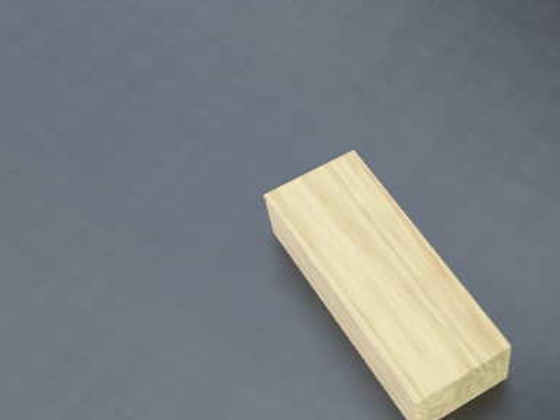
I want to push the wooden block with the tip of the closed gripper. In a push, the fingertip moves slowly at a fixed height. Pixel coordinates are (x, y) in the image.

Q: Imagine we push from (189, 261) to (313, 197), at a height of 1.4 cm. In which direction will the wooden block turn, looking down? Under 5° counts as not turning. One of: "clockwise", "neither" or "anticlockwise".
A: clockwise
